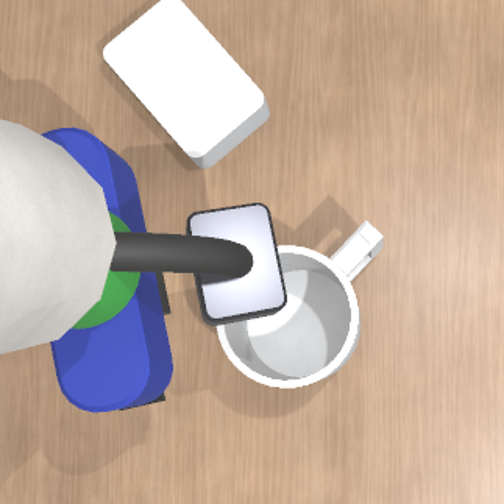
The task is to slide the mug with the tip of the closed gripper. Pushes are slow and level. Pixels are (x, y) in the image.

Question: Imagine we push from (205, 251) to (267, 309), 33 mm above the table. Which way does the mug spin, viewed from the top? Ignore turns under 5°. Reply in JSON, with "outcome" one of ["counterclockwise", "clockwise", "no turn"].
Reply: {"outcome": "counterclockwise"}
